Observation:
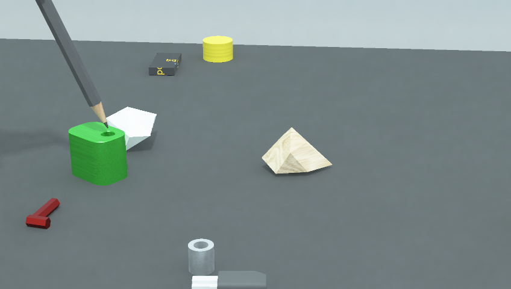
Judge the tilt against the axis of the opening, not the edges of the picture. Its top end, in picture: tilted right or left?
left
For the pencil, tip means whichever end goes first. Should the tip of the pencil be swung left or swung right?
It should be swung left.
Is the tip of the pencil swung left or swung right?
It's swung right.
